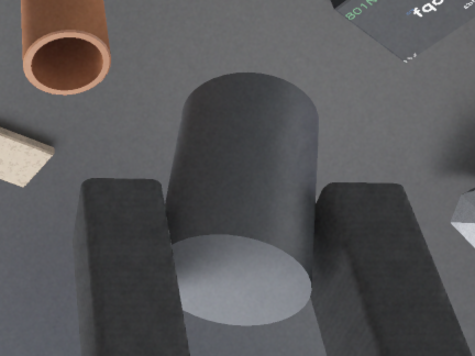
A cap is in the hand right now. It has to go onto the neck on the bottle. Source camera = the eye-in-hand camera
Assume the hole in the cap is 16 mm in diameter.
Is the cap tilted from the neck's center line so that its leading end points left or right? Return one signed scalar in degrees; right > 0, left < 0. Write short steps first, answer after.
Leading end at (248,120)
30 mm back along its center line: (231,272)
If it were straight, that would be at (290,278)
The difference has a component of 57.5 px left
At about 7.61 px/mm, that's 57.5 / 7.61 = 7.6 mm
Its tail end leans asin(7.6 / 30) = 15° that way, so its leading end points right
So: 15

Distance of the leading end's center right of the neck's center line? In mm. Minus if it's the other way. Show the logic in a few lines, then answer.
Leading end at (248,120), neck at (67,64)
Gap along the axis ≈ 10.2 mm
Pushed straight on, it lands at (237,76)
Its miss has a component of 165.6 px right
Scale that way ≈ 6.2 px/mm
Offset = 165.6 / 6.2 = 26.7 mm
So: 26.7

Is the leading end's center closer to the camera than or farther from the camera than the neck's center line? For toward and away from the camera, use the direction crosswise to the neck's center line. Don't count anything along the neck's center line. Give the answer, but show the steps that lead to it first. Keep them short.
Leading end at (248,120), neck at (67,64)
Gap along the axis ≈ 10.2 mm
Pushed straight on, it lands at (237,76)
Its miss has a component of 43.1 px farther from the camera
Scale that way ≈ 4.37 px/mm
Offset = 43.1 / 4.37 = 9.9 mm
So: farther
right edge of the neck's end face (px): (110,56)
